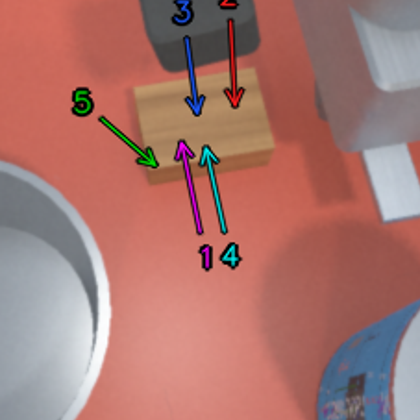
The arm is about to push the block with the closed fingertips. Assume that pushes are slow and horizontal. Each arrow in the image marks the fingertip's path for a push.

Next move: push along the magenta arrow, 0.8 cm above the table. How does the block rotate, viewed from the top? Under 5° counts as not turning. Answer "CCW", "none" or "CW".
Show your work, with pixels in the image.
The push goes from (200, 232) to (181, 142).
In the image, it goes mostly up.
The center of mass is at (201, 126).
The push's line passes left of the center of mass.
Pushing up, left of the center of mass, turns it clockwise.
Answer: CW
